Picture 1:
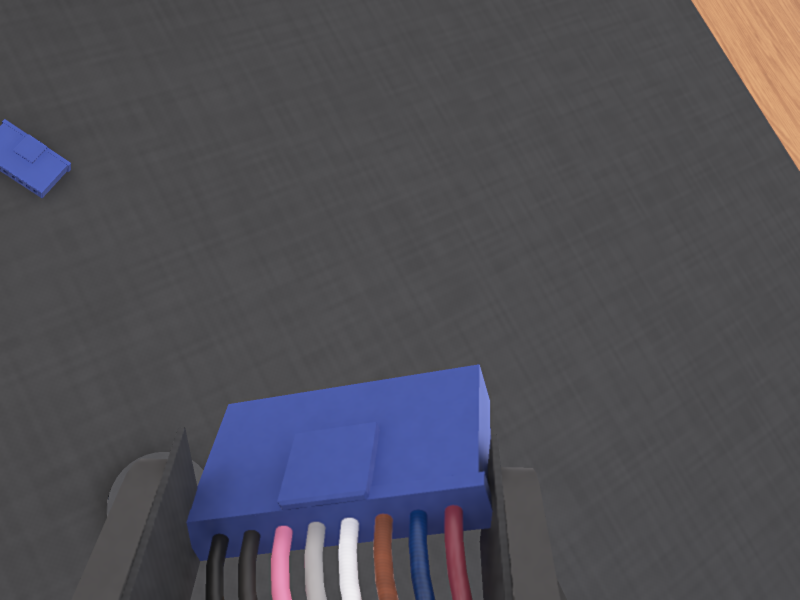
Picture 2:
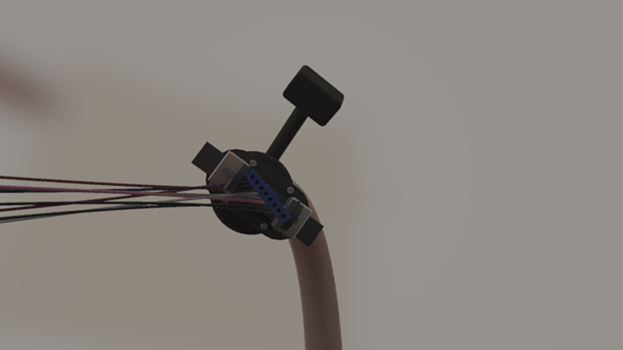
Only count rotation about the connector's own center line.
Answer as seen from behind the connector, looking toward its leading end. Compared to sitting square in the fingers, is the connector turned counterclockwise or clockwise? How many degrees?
counterclockwise, 16°

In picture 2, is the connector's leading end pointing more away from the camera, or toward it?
toward

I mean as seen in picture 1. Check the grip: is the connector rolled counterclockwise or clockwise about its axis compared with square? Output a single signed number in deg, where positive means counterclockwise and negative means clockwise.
16

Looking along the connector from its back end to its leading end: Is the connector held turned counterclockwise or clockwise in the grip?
counterclockwise

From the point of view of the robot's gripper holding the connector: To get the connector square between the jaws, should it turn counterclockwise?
no
